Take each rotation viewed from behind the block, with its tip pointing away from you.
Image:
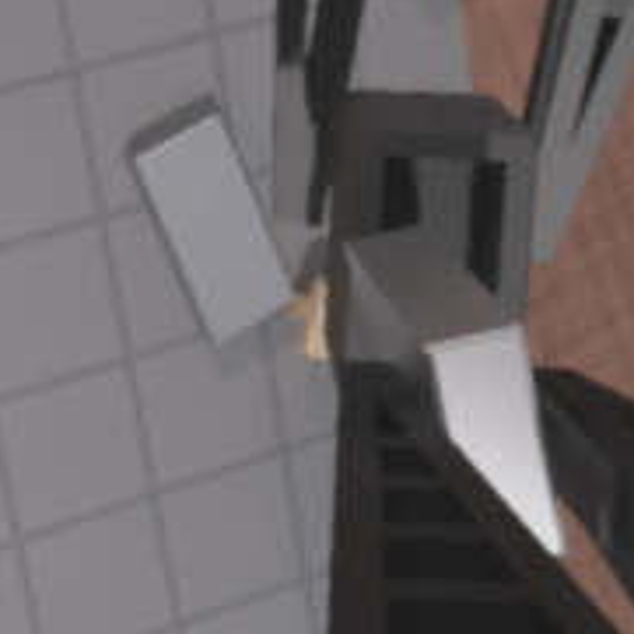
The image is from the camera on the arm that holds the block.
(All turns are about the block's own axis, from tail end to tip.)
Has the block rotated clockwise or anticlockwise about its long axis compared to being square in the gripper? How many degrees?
anticlockwise, 15°
